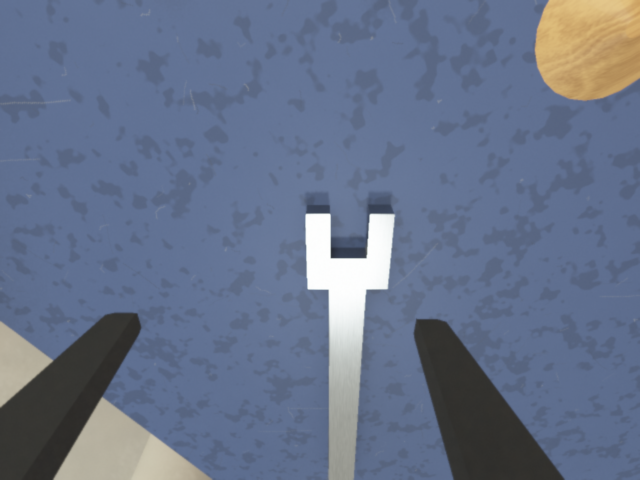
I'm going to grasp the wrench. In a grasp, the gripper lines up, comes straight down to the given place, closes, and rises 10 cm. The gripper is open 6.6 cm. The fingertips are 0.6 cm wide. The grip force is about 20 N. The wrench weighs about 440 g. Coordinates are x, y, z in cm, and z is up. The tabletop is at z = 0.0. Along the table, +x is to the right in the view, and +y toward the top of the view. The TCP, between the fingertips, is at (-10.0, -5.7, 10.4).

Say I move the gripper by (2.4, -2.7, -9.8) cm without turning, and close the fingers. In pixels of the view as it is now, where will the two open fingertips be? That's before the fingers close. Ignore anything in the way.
(284, 229) and (416, 231)

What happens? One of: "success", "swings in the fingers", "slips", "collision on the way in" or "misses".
swings in the fingers

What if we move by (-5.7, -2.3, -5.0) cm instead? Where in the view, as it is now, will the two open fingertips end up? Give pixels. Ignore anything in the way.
(61, 276) and (232, 280)

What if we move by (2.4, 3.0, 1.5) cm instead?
(204, 244) and (601, 252)

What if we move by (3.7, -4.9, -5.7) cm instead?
(306, 318) and (459, 321)

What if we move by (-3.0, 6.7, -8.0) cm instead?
(106, 6) and (301, 10)

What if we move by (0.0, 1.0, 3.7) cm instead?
(8, 443) and (479, 454)

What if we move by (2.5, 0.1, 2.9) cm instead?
(208, 434) and (596, 443)

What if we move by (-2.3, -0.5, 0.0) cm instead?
(54, 336) and (320, 341)
